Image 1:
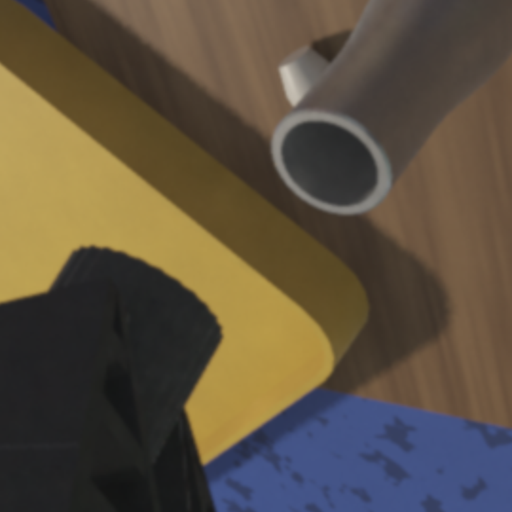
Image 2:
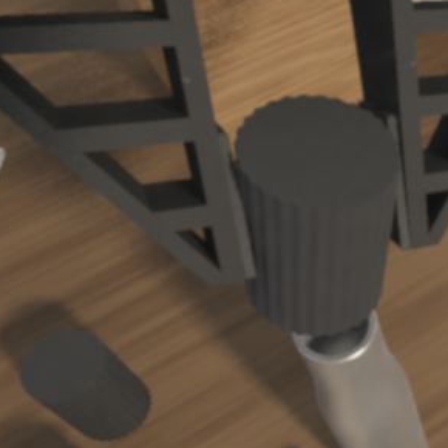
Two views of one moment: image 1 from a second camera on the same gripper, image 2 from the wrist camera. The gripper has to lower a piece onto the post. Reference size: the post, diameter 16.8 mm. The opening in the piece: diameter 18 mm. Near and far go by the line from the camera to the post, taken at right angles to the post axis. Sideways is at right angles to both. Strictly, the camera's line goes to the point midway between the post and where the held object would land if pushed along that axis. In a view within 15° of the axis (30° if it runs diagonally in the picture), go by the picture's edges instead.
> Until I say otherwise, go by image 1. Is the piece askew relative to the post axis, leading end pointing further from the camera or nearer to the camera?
nearer
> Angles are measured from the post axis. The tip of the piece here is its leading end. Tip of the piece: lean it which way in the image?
Right
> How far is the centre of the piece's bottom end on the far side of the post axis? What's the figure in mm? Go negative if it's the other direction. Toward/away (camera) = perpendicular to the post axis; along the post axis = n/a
5.2
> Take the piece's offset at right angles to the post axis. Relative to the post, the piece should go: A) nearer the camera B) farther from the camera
A
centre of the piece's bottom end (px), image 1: x=144, y=298
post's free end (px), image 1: x=328, y=164
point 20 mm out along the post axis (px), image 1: x=251, y=260
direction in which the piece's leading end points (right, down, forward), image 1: [0.52, -0.81, 0.27]
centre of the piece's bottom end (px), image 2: x=315, y=282
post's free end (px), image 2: x=334, y=325
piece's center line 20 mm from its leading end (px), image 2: x=318, y=202
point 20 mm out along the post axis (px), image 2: x=312, y=274
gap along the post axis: 30.7 mm
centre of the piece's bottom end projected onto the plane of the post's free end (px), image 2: x=349, y=360
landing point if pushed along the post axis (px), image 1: x=268, y=153
